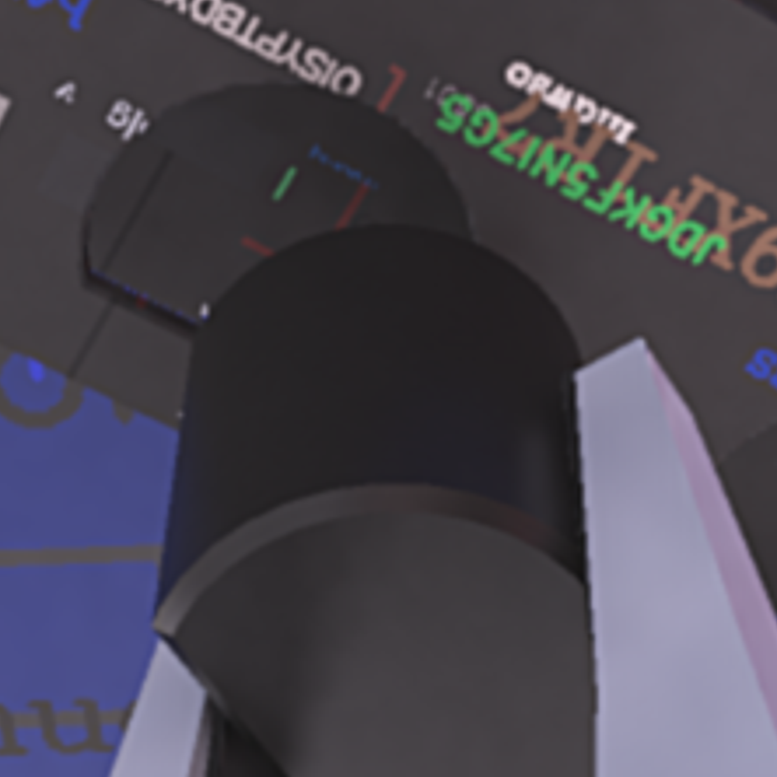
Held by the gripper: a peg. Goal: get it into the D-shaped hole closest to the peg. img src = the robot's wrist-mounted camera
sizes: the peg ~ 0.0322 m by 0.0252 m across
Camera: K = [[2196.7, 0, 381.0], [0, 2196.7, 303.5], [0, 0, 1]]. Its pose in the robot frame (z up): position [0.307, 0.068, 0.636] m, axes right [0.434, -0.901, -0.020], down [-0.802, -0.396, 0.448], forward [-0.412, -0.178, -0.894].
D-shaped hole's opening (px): x=279, y=268
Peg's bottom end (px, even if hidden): x=383, y=404
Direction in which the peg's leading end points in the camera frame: [-0.01, -0.43, 0.90]
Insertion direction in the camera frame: [0.02, -0.45, 0.89]
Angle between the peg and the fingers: 2°
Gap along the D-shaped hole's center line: 12 mm
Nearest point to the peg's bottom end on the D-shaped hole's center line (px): x=269, y=335
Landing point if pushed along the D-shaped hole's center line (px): x=386, y=334
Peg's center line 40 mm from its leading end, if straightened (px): x=371, y=717

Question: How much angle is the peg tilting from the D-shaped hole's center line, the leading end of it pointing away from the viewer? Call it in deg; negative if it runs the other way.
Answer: 1

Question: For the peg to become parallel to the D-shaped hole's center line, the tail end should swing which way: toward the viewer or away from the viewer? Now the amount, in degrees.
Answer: Away, 1°

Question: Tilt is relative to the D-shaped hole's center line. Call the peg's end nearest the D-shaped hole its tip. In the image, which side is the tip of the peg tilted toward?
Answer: Left

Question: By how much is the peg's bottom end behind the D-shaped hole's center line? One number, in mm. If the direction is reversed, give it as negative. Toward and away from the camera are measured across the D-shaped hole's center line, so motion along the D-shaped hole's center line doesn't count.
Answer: 5

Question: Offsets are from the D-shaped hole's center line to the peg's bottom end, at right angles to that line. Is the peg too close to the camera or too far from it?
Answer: Too far

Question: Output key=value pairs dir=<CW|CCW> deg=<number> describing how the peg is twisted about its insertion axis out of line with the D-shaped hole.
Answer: dir=CW deg=27

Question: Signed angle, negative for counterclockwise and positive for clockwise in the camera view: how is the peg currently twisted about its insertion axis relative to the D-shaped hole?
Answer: 27°

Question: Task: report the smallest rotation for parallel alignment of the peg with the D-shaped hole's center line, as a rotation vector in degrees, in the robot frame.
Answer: [-1, -2, 0]

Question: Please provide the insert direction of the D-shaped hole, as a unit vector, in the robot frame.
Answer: [0.00, 0.00, -1.00]

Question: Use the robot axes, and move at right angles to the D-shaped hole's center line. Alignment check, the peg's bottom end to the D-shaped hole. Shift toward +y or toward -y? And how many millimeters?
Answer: +y, 11 mm
